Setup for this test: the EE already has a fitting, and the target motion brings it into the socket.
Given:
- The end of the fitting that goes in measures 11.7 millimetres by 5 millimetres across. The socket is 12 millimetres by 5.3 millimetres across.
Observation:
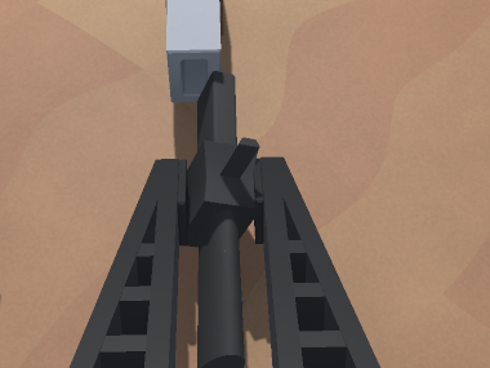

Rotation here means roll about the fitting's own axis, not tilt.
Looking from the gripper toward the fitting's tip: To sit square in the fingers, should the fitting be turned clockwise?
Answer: No
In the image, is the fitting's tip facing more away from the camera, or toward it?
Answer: Away
